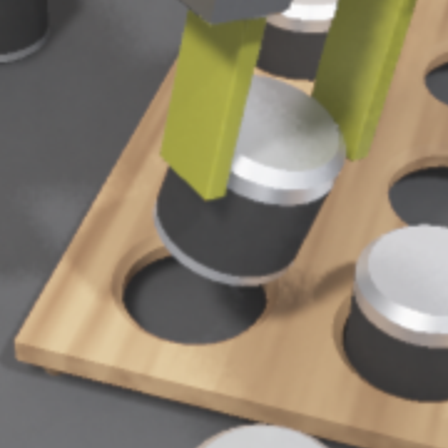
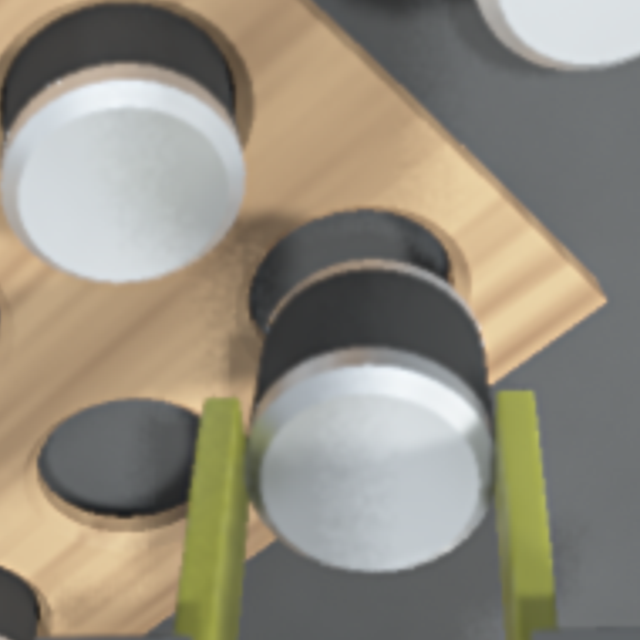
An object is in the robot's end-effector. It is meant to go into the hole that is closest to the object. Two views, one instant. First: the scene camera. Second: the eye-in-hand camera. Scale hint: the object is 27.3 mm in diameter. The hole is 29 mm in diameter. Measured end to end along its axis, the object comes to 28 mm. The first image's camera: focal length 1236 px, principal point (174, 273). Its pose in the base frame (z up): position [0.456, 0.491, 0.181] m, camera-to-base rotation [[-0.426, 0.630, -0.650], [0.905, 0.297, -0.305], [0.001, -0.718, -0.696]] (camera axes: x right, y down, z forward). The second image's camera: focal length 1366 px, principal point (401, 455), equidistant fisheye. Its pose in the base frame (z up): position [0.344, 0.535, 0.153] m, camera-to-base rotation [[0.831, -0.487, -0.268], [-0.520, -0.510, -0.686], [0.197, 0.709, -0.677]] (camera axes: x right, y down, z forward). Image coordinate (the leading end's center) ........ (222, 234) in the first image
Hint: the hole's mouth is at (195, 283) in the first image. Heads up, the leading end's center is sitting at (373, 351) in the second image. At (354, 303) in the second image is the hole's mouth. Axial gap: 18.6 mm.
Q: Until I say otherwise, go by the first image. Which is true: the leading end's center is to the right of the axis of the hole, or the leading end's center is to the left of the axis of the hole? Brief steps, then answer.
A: Leading end at (222, 234), hole at (195, 283)
Gap along the axis ≈ 18.6 mm
Pushed straight in, it lands at (220, 306)
Its miss has a component of 25.7 px to the right
Scale that way ≈ 5.16 px/mm
Offset = 25.7 / 5.16 = 5.0 mm
=> right
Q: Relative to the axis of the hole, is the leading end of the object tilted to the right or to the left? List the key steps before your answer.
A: Leading end at (222, 234)
20 mm back along its center line: (257, 156)
If it were straight, that would be at (226, 148)
The difference has a component of 31.7 px to the right
At about 5.88 px/mm, that's 31.7 / 5.88 = 5.4 mm
Its tail end leans asin(5.4 / 20) = 16° that way, so its leading end points to the left
=> left
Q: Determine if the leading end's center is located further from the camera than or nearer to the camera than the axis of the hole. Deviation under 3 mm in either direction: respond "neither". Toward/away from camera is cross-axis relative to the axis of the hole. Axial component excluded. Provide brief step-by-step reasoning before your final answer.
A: The first image: leading end at (222, 234), hole at (195, 283)
The second image: leading end at (373, 351), hole at (354, 303)
Let g be the gap along the axis, d the offset away from the first image's camera, and s the offset to the right in the first image
s ≈ 5.0 mm
In the first image it looks 9.0 mm out along the axis: 0.71 g + 0.7 d - 0.01 s = 9.0
In the second image it looks 0.8 mm across the axis (right is positive): -0.71 d - 0.7 s = 0.8
Solving: g = 18.7 mm, d = -6.1 mm
=> nearer
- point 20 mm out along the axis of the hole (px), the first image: (196, 206)
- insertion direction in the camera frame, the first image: [0.00, 0.72, 0.70]
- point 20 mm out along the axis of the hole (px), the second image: (381, 403)
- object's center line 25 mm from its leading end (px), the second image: (370, 469)
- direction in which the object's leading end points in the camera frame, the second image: [0.00, -0.57, 0.82]
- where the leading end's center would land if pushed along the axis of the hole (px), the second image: (348, 259)
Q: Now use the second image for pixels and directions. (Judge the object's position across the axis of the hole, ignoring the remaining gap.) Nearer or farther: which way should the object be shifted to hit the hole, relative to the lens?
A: Farther
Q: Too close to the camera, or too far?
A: Too close.
